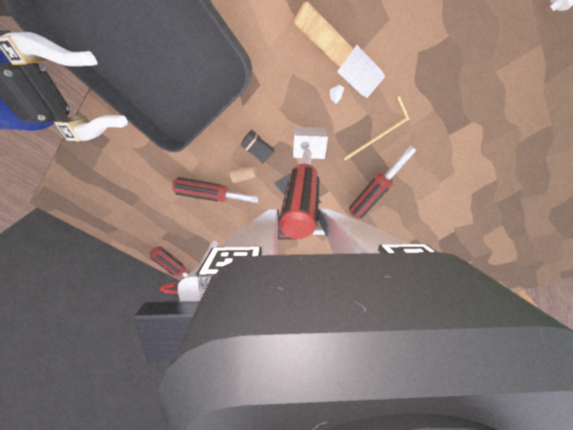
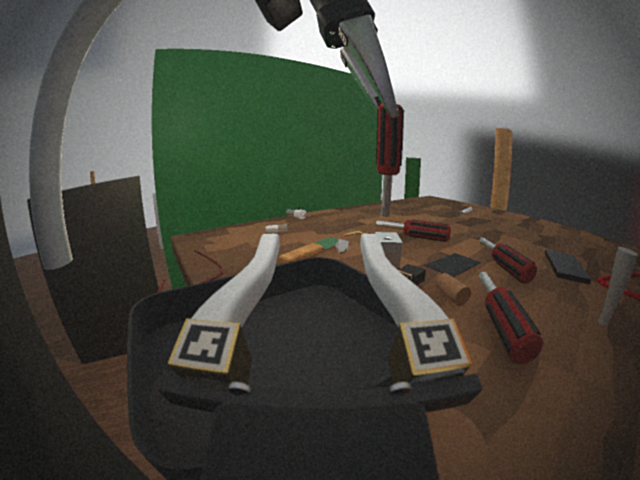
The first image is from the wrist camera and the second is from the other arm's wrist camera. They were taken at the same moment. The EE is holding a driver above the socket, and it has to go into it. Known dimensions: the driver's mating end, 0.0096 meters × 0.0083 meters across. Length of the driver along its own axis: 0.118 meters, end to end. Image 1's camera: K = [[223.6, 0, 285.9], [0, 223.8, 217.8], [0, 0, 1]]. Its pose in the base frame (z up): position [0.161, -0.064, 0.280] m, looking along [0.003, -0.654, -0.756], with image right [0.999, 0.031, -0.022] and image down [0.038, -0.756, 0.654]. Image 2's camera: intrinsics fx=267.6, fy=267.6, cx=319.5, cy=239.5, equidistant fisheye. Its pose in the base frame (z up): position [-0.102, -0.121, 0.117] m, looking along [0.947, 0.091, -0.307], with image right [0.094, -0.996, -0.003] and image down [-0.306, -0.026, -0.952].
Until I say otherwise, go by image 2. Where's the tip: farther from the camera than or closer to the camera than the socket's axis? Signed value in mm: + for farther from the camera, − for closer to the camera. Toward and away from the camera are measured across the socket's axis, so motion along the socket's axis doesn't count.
0.8
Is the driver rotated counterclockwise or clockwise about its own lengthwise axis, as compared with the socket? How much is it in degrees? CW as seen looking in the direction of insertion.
Can't tell exactly from this view: somewhere between 14.0° clockwise and 15.0° counterclockwise. A closer look or another angle would help.
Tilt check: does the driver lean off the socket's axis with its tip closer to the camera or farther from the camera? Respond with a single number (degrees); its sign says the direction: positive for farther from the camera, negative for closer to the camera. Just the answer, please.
6.0
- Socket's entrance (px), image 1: [304, 145]
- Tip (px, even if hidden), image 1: [307, 152]
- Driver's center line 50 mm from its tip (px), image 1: [304, 176]
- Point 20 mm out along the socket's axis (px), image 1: [305, 153]
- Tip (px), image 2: [385, 215]
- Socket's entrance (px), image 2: [387, 238]
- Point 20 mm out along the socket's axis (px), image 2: [388, 220]
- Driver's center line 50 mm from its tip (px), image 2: [388, 170]
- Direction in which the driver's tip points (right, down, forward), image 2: [0.01, 0.91, 0.41]
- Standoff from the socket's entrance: 25.1 mm
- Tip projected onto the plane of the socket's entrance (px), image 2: [383, 238]
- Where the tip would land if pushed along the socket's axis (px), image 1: [306, 142]
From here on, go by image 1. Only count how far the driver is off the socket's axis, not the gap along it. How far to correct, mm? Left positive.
2.1 mm
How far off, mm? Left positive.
-2.1 mm
